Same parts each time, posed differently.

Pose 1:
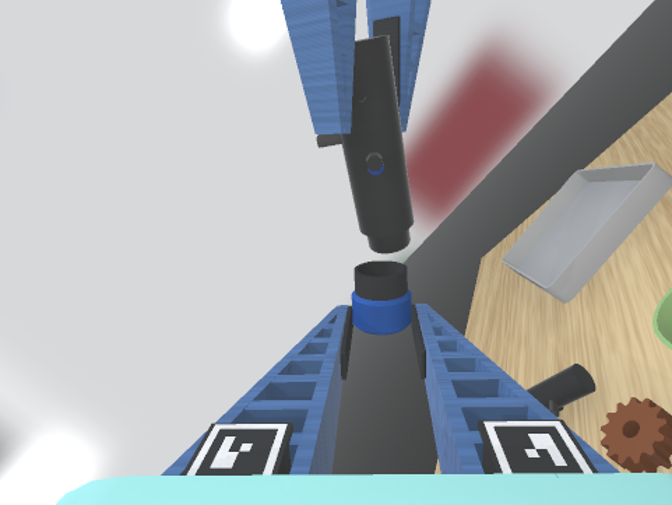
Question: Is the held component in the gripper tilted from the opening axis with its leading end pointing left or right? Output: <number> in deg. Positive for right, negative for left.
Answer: +8
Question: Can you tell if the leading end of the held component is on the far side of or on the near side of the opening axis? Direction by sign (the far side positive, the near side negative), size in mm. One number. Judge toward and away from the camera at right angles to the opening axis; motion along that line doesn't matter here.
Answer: -2.1
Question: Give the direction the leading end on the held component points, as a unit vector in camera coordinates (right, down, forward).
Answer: [0.18, 0.87, 0.46]

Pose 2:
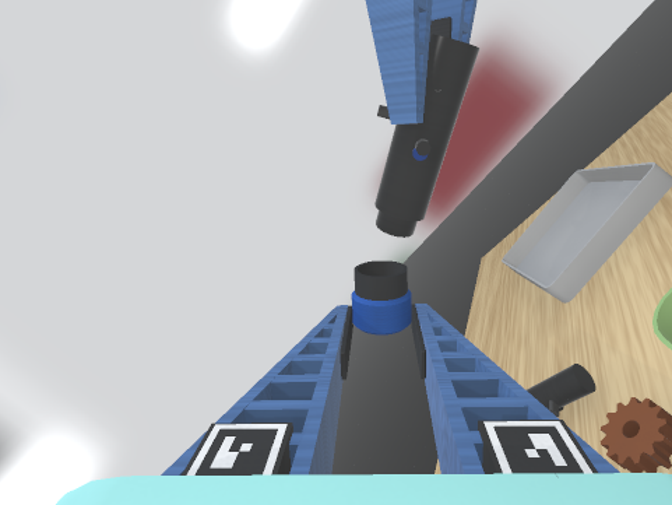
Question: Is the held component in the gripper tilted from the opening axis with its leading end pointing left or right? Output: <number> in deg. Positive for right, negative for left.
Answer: -16
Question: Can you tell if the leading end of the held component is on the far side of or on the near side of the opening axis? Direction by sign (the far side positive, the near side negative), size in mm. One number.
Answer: +9.0
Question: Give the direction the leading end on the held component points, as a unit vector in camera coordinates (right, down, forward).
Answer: [-0.24, 0.88, 0.40]

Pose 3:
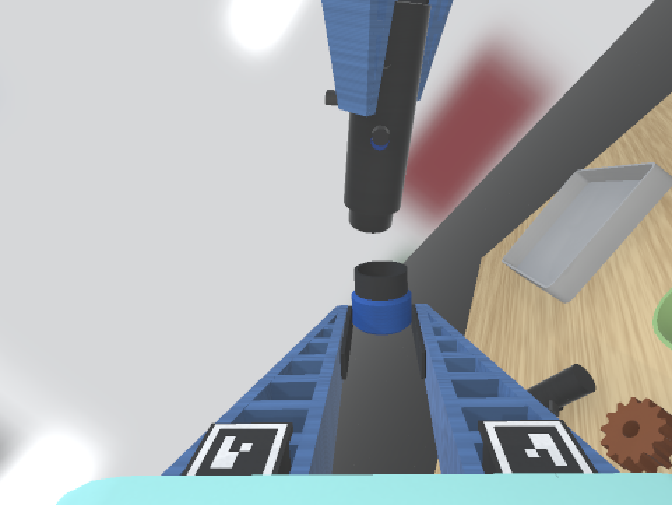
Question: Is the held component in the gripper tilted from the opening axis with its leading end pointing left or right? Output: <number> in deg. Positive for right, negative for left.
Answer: -7
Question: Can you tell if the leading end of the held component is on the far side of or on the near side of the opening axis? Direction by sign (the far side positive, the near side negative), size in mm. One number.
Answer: -6.0
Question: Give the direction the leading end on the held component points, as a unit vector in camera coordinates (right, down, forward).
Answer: [-0.09, 0.85, 0.52]

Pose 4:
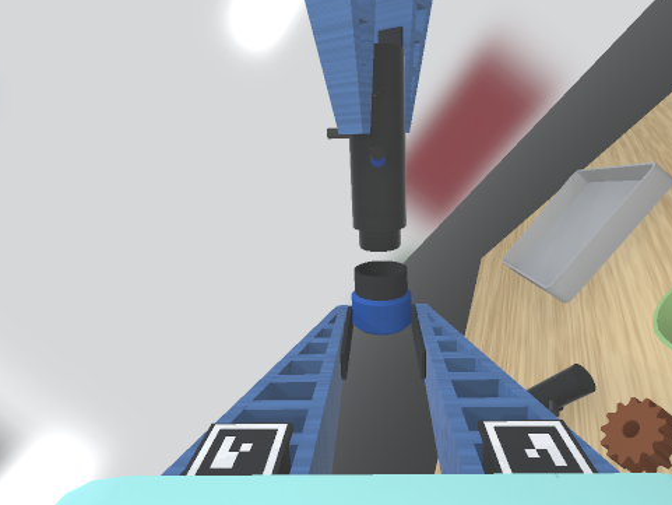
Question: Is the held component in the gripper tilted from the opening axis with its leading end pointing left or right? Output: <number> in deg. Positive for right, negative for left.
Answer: 0
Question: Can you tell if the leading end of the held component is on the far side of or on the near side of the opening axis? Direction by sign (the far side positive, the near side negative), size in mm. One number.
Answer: 0.0
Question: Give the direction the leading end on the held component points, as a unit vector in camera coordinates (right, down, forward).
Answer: [0.03, 0.97, 0.25]

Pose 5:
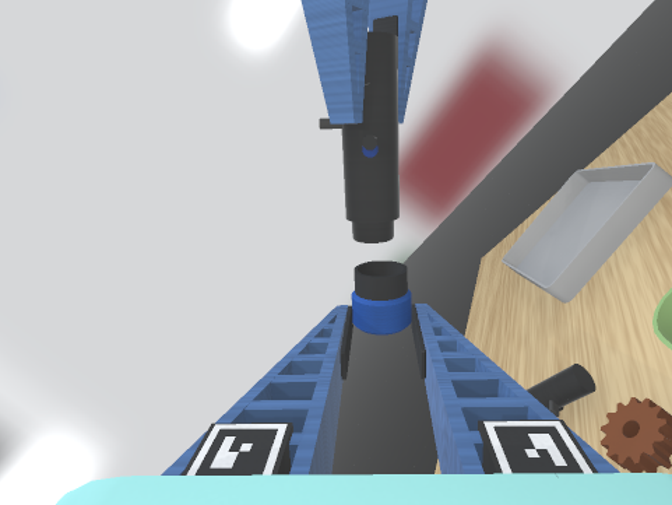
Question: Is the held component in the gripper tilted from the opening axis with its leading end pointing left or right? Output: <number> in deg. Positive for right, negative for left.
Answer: 0
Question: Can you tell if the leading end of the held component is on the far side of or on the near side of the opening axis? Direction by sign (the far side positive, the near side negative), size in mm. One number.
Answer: -0.1
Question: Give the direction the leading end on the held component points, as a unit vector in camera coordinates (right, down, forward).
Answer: [0.03, 0.97, 0.26]

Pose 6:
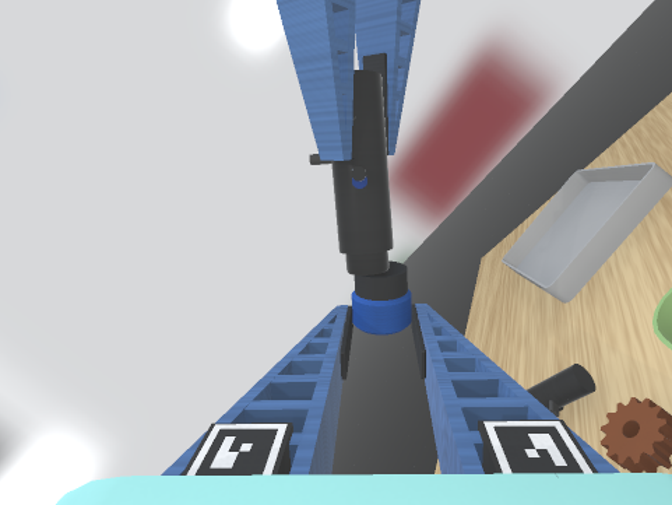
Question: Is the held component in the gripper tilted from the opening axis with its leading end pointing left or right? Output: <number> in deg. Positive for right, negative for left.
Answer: +3
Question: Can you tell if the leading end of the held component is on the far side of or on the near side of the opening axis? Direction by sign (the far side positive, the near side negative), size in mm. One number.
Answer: -5.6
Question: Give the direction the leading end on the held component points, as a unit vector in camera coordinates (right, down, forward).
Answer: [0.08, 0.99, 0.13]

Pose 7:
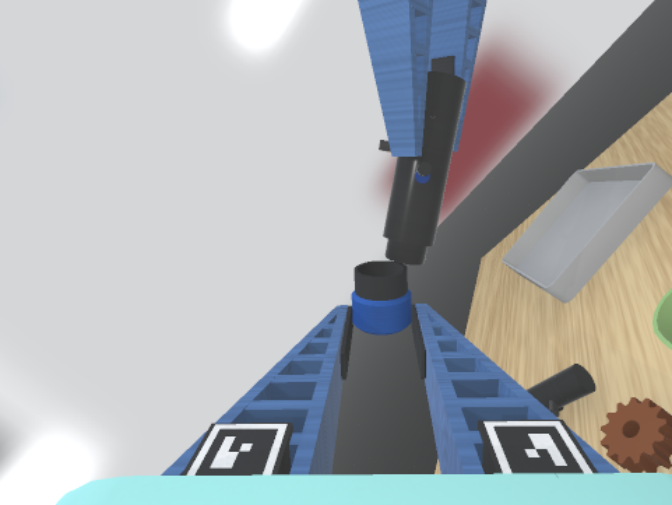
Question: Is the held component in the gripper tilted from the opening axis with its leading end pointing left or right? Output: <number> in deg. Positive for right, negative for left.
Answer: -11
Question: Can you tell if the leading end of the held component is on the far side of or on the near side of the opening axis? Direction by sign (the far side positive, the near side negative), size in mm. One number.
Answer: +4.6
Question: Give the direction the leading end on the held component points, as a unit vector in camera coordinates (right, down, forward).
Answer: [-0.17, 0.97, 0.15]

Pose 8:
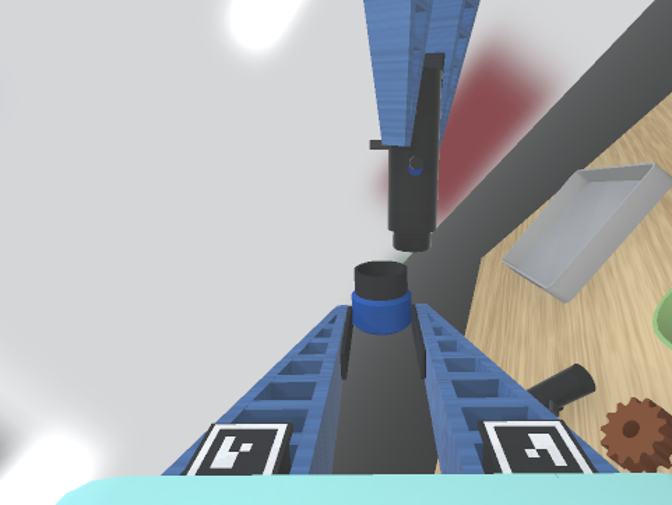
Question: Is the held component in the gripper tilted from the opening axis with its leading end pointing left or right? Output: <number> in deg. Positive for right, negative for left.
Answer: -2
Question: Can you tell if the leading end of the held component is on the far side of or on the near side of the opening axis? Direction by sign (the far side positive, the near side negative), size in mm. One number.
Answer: +16.6
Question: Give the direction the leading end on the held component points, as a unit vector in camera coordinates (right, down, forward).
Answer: [0.01, 0.97, 0.23]
